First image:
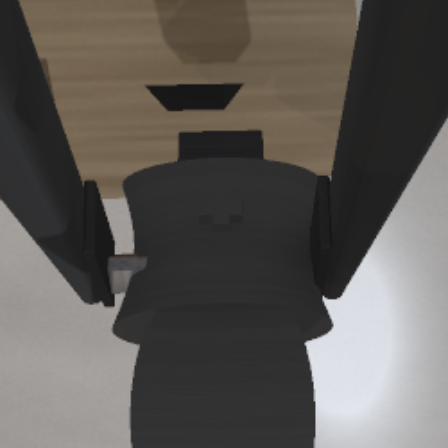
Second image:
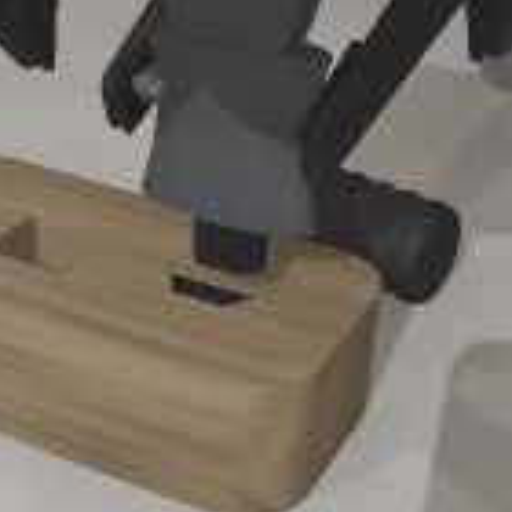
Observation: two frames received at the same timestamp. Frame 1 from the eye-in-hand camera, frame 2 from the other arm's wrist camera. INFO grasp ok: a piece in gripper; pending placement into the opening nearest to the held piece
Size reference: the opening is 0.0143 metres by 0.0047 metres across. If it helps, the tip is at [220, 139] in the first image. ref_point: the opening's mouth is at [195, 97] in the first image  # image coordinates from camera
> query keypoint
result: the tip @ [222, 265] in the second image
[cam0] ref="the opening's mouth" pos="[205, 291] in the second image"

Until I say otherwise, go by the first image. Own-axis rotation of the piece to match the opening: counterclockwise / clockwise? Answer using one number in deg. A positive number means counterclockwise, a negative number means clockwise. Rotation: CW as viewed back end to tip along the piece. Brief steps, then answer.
Across its tip, its midline runs from [182, 140] to [259, 138]
Matched to the opening, that would run from [182, 140] to [259, 138]
So it's rolled about 0°
Answer: 0
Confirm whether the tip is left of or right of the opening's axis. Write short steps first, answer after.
Tip at [220, 139], opening at [195, 97]
Gap along the axis ≈ 6.6 mm
Pushed straight in, it lands at [220, 108]
Its miss has a component of 25.5 px right
Scale that way ≈ 6.91 px/mm
Offset = 25.5 / 6.91 = 3.7 mm
Answer: Right
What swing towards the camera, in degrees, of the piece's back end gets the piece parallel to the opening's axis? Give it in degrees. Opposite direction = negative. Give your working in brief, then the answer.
If it were straight, the piece would be seen about 41° from end-on
It's seen about 41° from end-on
Its back end leans 41 - 41 = 0°
Answer: 0
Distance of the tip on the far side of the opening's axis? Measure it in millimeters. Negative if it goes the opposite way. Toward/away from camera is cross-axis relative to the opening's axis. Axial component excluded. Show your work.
The first image: tip at [220, 139], opening at [195, 97]
The second image: tip at [222, 265], opening at [205, 291]
Let g be the gap along the axis, d the offset away from the first image's camera, and s the offset to the right in the first image
s ≈ 3.7 mm
In the first image it looks 5.7 mm out along the axis: 0.63 g + 0.78 d - 0.01 s = 5.7
In the second image it looks 3.9 mm out along the axis: 0.86 g - 0.45 d - 0.24 s = 3.9
Solving: g = 6.6 mm, d = 2.0 mm
Answer: 2.0
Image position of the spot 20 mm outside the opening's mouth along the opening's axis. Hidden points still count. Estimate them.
[193, 195]
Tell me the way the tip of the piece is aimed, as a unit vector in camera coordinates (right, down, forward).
[-0.02, -0.79, 0.62]
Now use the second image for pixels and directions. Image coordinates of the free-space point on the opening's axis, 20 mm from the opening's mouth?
[212, 168]
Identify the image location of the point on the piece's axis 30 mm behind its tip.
[235, 67]
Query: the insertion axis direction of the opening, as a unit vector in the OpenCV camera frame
[-0.08, 0.92, 0.38]
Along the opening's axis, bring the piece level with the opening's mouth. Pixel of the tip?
[220, 305]
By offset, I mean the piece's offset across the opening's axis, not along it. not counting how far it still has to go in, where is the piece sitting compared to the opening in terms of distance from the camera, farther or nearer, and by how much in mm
nearer, 3.5 mm
